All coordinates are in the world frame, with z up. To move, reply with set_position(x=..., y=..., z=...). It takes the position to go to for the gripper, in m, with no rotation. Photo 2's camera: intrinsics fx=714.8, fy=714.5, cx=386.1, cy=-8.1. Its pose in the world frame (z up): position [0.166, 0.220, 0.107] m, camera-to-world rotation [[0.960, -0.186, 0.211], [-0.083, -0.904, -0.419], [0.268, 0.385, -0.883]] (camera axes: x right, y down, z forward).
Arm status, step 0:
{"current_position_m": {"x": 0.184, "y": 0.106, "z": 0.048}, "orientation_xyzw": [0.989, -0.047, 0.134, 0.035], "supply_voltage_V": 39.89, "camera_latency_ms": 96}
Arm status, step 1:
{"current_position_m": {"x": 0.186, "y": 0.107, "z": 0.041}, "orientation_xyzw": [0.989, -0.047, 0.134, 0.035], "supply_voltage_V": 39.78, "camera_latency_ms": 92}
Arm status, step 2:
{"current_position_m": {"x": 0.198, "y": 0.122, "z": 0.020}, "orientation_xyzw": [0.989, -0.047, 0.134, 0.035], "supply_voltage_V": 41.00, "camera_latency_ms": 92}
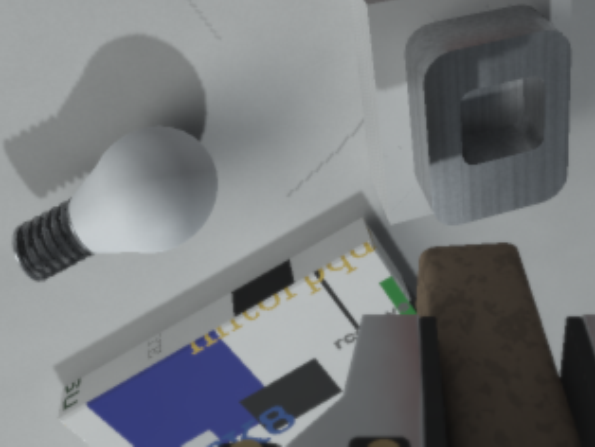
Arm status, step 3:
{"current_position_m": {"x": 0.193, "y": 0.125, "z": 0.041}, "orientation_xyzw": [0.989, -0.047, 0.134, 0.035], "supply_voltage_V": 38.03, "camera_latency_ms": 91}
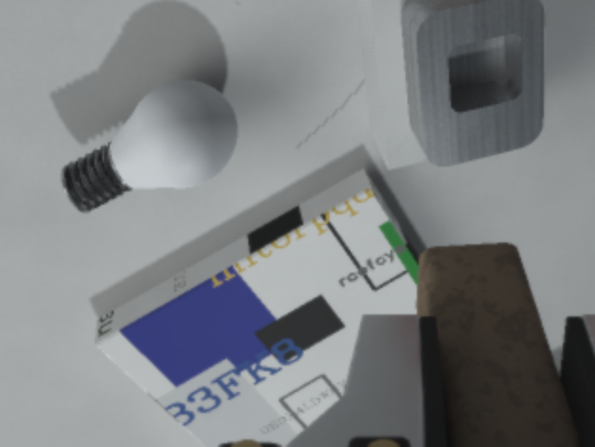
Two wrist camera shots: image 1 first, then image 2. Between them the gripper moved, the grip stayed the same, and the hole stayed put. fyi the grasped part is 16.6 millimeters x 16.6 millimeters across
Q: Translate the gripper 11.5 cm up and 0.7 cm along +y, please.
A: set_position(x=0.193, y=0.132, z=0.156)
